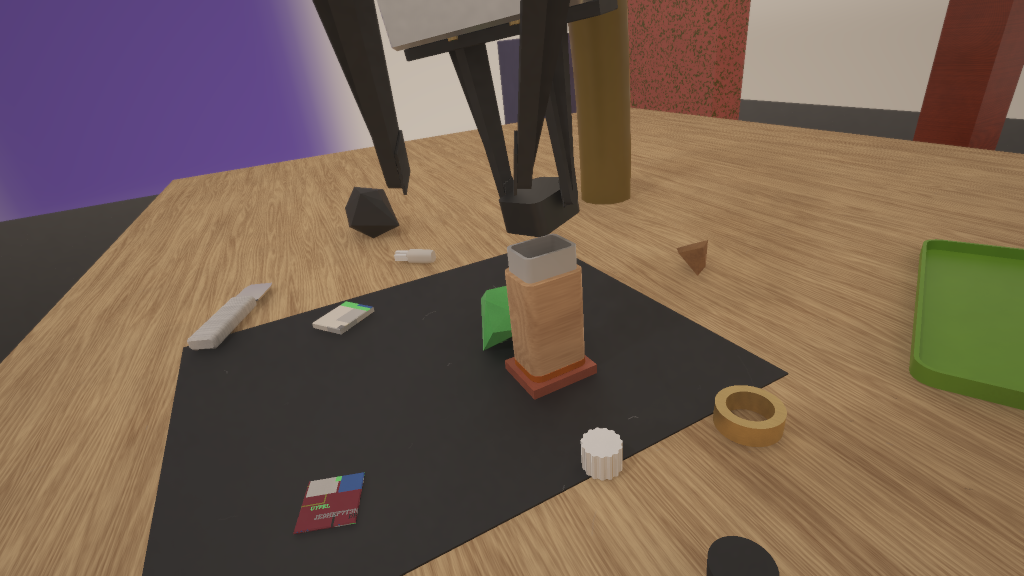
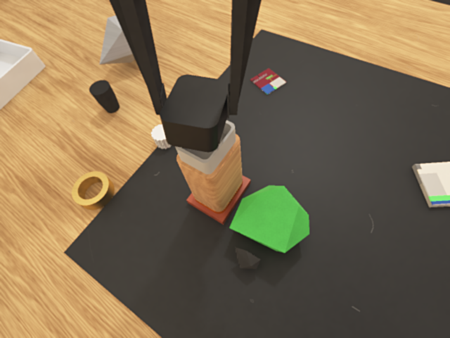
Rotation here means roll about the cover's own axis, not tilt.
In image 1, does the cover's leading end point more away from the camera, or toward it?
Away
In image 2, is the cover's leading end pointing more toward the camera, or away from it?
Away
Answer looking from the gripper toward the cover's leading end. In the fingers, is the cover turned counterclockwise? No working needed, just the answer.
No
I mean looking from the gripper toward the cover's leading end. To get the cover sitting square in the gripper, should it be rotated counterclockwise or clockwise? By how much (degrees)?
Counterclockwise, 13°
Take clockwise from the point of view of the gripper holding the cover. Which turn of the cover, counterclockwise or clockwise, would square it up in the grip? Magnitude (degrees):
Counterclockwise, 13°
